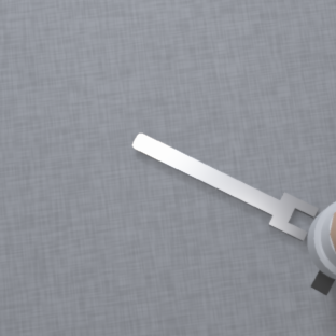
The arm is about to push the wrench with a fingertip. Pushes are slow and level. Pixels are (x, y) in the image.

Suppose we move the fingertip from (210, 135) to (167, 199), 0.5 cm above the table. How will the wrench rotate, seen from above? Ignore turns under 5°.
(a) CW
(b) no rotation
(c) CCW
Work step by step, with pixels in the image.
In the image, it goes mostly down.
The center of mass is at (230, 186).
The push's line passes left of the center of mass.
Pushing down, left of the center of mass, turns it counterclockwise.
Answer: c
